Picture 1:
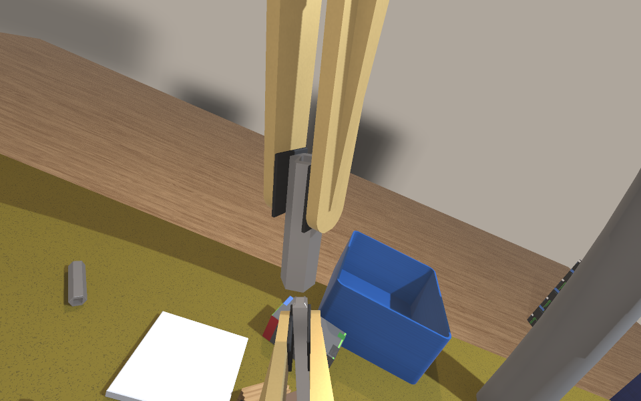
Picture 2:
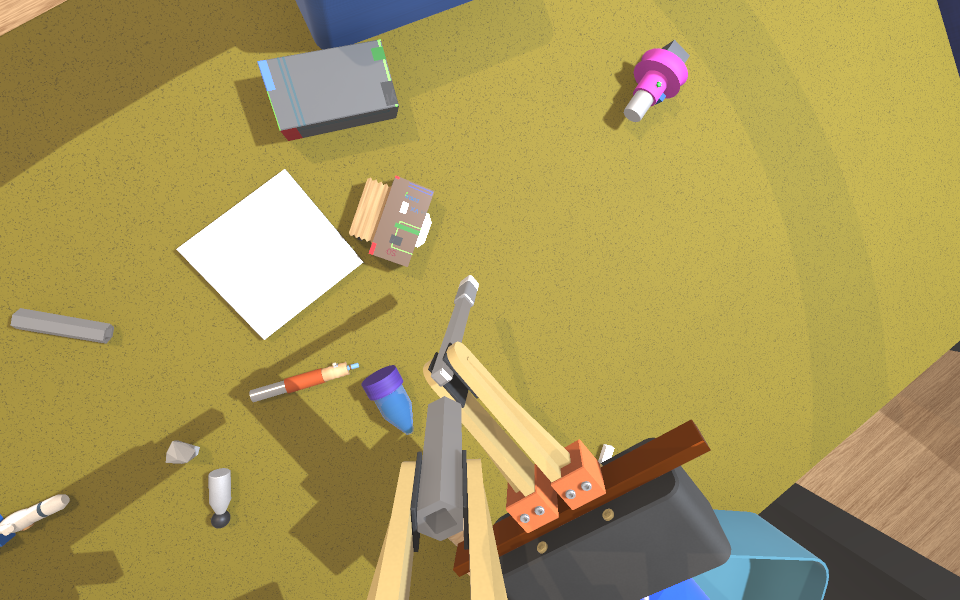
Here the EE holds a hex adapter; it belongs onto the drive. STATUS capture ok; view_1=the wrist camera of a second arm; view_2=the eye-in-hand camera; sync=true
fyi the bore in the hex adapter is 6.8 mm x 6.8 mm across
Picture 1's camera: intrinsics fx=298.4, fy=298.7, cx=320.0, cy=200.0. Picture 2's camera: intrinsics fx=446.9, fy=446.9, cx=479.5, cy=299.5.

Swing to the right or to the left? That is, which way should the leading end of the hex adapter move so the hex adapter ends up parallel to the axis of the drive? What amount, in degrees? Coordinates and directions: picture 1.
right, 7 degrees
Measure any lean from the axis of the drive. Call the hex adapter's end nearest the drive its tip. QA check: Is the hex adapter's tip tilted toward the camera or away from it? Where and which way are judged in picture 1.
The tip is tilted 4° away from the camera.
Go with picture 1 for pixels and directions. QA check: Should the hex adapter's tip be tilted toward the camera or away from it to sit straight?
The tip should be tilted 4° toward the camera.
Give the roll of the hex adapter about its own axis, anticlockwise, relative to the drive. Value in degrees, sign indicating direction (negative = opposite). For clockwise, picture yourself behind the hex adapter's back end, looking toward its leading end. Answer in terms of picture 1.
-10
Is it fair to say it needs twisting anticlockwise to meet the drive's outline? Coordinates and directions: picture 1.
Yes
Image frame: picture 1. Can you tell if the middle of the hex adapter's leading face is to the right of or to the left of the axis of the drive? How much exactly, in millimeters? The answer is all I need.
left, 0.6 mm
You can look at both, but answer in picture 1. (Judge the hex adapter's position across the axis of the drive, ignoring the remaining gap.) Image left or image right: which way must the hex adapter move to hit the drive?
Image right
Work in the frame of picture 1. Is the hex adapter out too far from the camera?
No
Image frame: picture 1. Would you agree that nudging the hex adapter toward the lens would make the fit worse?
Yes
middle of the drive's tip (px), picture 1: (299, 299)
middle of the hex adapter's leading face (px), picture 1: (297, 281)
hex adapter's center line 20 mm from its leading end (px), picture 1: (302, 237)
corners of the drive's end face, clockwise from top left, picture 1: (294, 295), (306, 295), (305, 303), (293, 304)
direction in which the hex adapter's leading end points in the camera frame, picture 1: [-0.12, 0.90, 0.42]
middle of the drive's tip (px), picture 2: (440, 379)
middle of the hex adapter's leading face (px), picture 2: (444, 412)
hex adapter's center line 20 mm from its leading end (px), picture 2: (443, 447)
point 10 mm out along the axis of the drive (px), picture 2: (436, 393)
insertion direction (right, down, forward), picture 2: [0.08, -0.37, 0.93]
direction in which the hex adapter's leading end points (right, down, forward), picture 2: [-0.05, -0.34, 0.94]
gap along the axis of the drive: 14.2 mm
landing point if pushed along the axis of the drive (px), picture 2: (450, 390)
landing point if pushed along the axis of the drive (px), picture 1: (298, 309)
